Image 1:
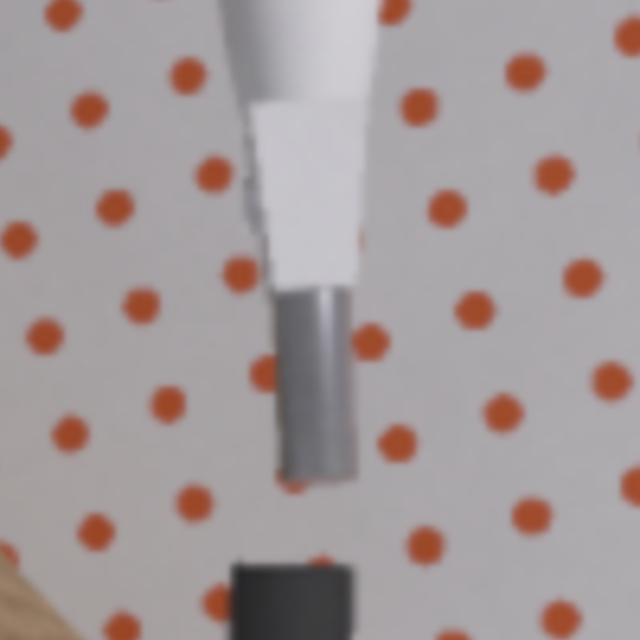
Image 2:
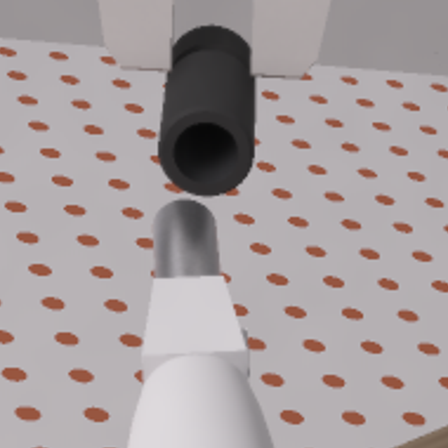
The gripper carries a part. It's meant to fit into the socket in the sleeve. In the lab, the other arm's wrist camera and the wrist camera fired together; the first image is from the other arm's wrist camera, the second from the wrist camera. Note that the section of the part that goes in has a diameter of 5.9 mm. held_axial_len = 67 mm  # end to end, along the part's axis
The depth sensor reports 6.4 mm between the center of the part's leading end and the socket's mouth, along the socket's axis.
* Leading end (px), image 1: (318, 480)
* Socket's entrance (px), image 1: (292, 563)
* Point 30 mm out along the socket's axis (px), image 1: (308, 152)
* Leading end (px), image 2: (184, 225)
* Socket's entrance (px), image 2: (206, 153)
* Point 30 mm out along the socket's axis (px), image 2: (195, 298)
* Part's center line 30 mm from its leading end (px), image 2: (197, 417)
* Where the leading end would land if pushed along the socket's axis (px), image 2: (186, 197)
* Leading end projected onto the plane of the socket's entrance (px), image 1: (315, 564)

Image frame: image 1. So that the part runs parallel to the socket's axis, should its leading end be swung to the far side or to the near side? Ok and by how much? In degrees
Far side, 6 degrees

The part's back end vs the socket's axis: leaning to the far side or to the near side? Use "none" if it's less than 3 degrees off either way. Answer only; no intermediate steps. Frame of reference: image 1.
Far side

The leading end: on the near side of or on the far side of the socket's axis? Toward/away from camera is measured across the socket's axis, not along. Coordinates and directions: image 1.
Far side

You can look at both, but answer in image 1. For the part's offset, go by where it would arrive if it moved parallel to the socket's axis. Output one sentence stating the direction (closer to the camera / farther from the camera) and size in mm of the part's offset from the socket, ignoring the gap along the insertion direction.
The part is 5 mm farther from the camera.
